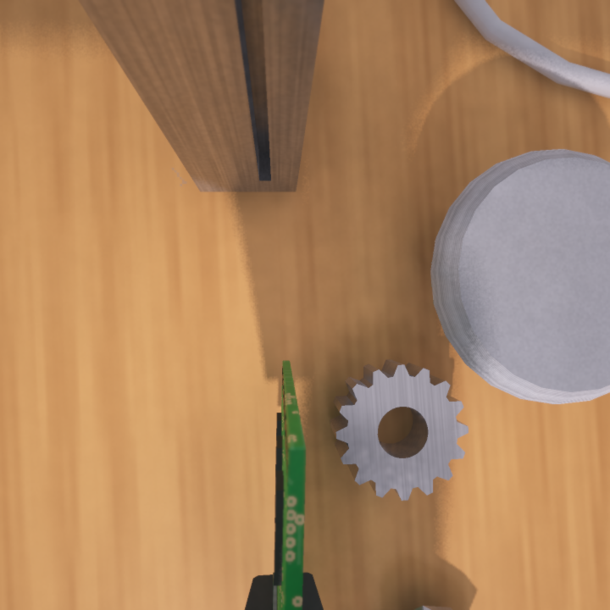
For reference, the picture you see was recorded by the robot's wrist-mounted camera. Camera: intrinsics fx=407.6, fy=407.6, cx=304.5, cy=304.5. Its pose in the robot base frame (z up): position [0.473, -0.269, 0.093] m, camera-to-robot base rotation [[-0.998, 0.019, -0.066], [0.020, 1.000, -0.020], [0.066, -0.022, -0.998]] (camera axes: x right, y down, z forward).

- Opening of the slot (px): (259, 120)
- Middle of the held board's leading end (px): (289, 386)
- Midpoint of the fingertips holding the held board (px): (283, 583)
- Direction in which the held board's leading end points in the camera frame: [0.02, -1.00, -0.02]
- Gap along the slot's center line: 38.5 mm
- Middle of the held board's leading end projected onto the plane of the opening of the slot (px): (284, 139)
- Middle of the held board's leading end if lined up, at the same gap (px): (264, 394)
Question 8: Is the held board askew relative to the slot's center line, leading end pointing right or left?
Right
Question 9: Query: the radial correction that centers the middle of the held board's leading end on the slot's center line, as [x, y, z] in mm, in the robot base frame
[3.6, 0.0, 6.0]
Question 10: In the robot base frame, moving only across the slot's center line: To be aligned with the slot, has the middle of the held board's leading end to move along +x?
Yes
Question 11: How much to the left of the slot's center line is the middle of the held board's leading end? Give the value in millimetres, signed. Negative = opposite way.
-3.7
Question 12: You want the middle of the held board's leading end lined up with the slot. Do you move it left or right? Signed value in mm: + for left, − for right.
3.7
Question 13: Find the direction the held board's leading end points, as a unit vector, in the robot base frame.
[-0.04, -1.00, 0.04]
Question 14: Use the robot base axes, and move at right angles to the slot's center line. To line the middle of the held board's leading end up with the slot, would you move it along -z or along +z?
+z
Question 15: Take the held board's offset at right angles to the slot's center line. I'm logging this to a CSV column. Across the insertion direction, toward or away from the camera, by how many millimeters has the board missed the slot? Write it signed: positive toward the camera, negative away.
-6.0
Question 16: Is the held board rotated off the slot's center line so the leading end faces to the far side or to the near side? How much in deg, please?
2.5 degrees to the near side
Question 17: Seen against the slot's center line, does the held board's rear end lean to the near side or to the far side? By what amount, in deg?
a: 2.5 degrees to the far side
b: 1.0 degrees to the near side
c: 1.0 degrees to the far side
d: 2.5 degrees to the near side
a
